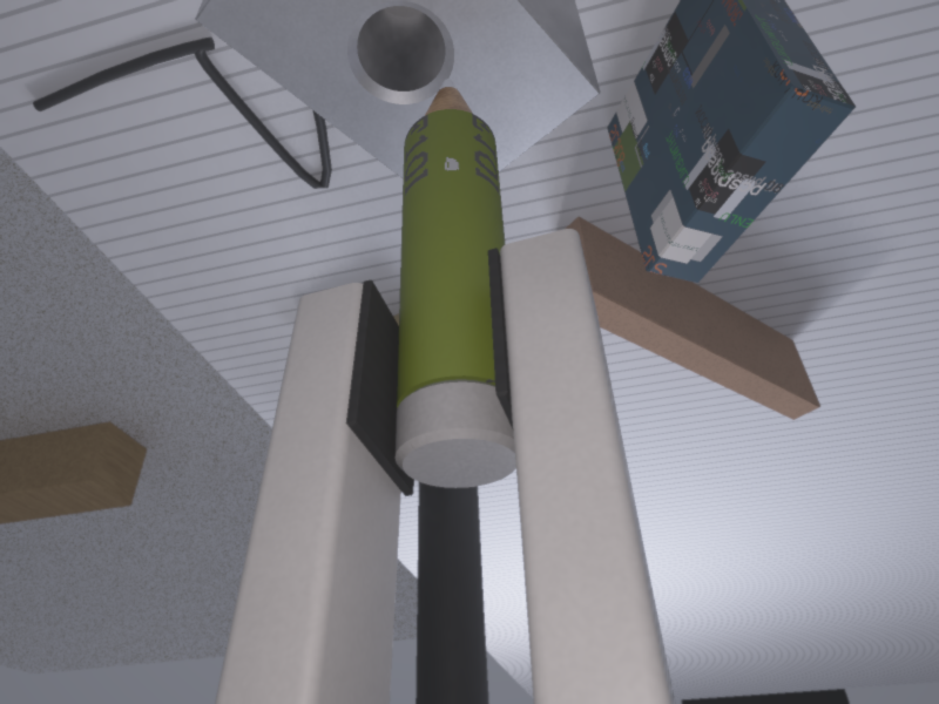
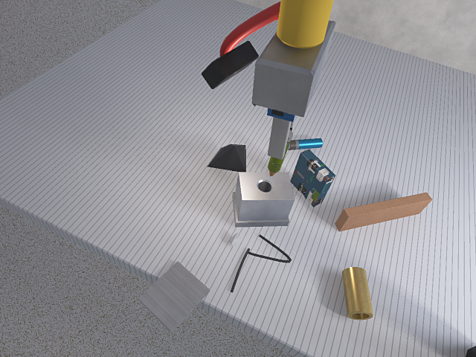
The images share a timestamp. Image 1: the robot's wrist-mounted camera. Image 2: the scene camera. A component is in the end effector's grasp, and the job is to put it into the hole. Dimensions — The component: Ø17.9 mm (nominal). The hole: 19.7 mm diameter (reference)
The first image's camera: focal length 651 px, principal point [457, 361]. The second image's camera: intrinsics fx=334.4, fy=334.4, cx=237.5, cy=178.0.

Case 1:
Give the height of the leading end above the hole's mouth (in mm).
10.7 mm
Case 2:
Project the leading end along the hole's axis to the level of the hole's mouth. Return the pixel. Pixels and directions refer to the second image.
[269, 181]
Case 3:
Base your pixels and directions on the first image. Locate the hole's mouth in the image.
[401, 55]
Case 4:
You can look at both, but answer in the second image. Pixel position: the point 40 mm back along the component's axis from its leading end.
[277, 158]
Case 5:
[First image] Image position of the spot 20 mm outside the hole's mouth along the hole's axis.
[398, 107]
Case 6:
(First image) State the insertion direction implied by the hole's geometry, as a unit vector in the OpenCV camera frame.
[-0.03, -0.81, 0.59]
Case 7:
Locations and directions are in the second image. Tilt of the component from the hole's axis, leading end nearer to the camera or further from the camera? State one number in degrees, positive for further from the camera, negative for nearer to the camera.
0.9
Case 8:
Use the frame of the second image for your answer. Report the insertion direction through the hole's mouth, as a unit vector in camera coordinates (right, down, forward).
[-0.11, 0.64, 0.76]
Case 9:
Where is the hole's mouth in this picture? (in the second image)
[265, 185]
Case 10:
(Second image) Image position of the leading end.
[270, 177]
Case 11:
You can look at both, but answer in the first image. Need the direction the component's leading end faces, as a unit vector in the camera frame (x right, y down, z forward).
[-0.03, -0.83, 0.56]
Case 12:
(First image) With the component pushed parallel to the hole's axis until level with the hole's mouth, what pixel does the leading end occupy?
[447, 55]
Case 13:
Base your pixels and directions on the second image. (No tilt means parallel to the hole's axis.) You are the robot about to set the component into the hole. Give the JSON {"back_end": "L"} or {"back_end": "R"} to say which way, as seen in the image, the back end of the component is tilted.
{"back_end": "R"}
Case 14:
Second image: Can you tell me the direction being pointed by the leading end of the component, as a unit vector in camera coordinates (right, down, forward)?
[-0.14, 0.61, 0.78]
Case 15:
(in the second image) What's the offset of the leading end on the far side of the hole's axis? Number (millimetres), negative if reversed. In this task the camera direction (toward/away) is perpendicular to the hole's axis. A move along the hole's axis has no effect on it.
9.3
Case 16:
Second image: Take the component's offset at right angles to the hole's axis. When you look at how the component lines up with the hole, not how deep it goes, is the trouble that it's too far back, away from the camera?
Yes
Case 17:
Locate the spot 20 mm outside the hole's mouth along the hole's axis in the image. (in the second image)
[267, 176]
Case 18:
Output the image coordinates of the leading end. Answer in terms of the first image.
[448, 82]
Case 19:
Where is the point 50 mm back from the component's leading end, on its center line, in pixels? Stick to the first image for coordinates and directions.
[453, 256]
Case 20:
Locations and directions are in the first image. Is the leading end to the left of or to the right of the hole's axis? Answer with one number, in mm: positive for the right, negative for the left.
10.2
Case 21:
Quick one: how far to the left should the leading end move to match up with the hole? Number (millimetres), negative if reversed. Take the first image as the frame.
10.2
